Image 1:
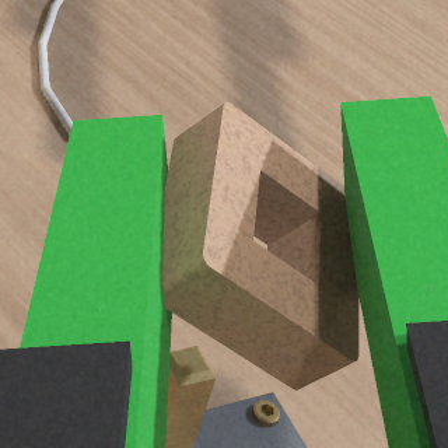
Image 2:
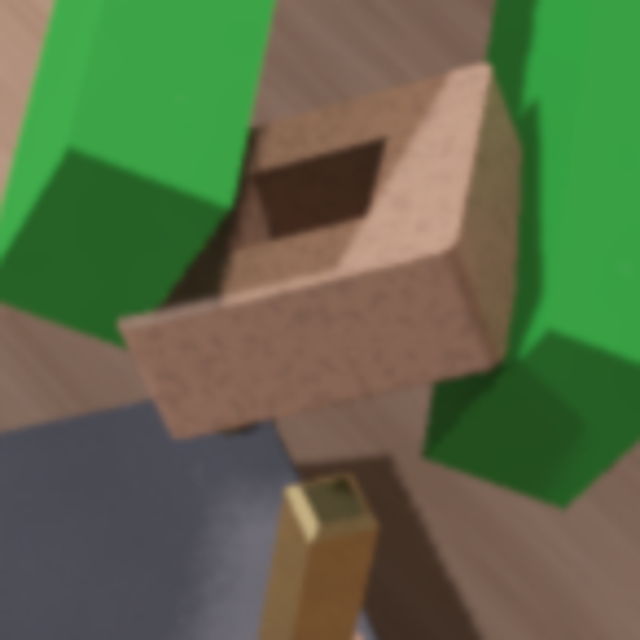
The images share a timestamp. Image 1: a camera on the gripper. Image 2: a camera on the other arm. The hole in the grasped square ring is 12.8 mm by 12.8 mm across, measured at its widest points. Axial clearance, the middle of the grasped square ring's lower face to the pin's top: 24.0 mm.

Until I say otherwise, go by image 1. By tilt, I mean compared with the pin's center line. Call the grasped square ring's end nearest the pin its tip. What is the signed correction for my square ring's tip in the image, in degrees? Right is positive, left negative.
31°
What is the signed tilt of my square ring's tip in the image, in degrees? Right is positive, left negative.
-31°
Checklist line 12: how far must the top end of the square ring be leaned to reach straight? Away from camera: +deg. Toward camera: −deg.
7°
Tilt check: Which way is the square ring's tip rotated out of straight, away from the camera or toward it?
The tip is rotated 7° away from the camera.
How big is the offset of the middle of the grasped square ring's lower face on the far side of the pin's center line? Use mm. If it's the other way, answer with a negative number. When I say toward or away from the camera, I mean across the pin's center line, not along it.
-2
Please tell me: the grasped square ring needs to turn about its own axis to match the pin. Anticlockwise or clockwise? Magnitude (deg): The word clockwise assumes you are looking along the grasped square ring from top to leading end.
Anticlockwise, 28°
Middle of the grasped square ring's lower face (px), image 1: [233, 259]
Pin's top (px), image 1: [189, 361]
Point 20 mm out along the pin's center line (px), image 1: [219, 267]
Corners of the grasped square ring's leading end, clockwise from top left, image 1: [173, 134], [307, 228], [299, 394], [144, 296]
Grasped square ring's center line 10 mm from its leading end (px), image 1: [280, 231]
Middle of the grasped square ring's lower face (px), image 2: [355, 306]
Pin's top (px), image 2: [332, 500]
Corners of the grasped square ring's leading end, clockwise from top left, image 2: [227, 253], [535, 173], [503, 368], [169, 444]
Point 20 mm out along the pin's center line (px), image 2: [361, 357]
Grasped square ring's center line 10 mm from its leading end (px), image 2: [314, 211]
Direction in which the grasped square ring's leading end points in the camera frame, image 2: [0.41, 0.76, 0.50]
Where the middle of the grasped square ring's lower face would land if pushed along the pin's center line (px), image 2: [322, 480]
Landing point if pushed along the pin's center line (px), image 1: [197, 373]
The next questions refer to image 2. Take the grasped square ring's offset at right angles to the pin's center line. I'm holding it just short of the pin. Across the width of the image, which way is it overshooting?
To the left.
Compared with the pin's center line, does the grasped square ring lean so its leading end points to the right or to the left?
Right
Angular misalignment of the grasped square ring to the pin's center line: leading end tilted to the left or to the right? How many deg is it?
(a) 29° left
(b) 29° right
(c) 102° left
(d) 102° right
b
